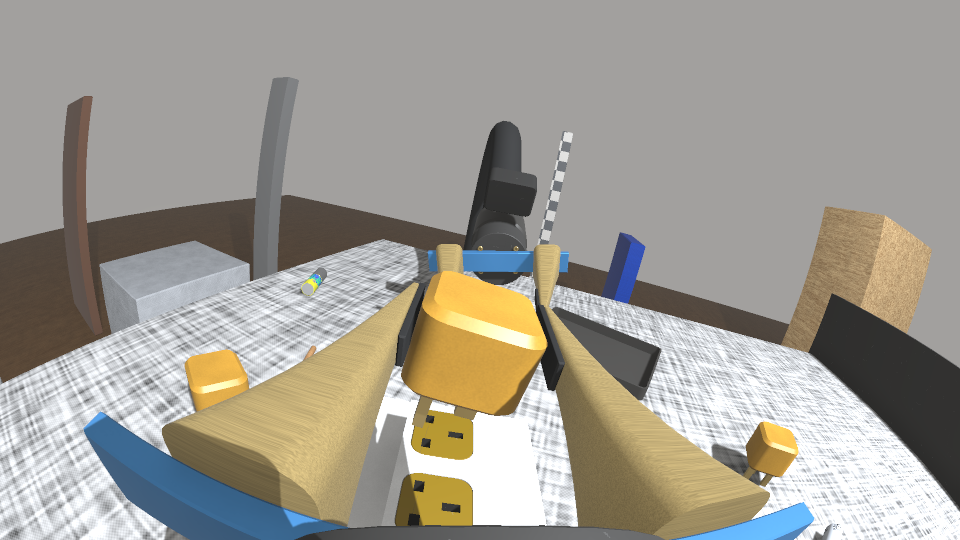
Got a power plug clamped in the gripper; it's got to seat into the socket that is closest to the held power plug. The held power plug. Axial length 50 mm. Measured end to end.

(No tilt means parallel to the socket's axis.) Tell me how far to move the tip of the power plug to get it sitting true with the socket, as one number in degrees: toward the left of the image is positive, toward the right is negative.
-8.1°
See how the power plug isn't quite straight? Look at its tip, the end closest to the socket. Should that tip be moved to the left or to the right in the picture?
Right
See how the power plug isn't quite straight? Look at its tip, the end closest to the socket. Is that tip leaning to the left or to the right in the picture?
Left
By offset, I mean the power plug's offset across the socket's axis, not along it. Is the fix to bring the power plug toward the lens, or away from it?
Toward the lens, 3 mm.
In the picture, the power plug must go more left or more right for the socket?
More right
